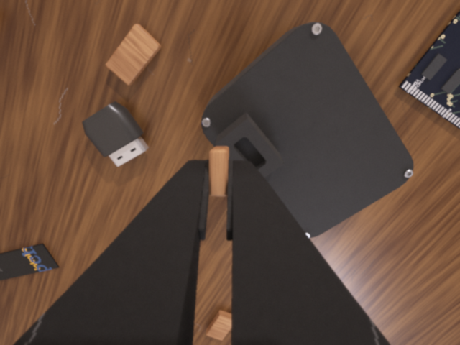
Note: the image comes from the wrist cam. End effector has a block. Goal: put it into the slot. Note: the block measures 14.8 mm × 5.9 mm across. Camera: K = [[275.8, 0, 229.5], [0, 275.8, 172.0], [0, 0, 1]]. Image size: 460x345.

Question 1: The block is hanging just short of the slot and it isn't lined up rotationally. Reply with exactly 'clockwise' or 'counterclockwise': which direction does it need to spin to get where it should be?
counterclockwise
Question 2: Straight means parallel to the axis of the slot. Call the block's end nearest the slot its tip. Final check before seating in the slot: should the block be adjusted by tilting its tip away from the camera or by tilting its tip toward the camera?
It should be adjusted by tilting its tip 16° toward the camera.
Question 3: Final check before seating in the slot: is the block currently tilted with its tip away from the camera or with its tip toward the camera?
It is tilted with its tip 16° away from the camera.
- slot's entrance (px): x=250, y=154
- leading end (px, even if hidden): x=221, y=164
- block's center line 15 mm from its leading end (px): x=219, y=169
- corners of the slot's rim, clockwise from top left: x=232, y=145, x=245, y=135, x=267, y=162, x=254, y=172
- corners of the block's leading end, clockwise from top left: x=216, y=147, x=227, y=148, x=226, y=180, x=215, y=180
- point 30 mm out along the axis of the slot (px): x=253, y=184
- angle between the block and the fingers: 37°
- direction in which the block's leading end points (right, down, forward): [0.00, -0.14, 0.99]
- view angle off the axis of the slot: 21°
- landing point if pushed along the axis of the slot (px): x=222, y=153
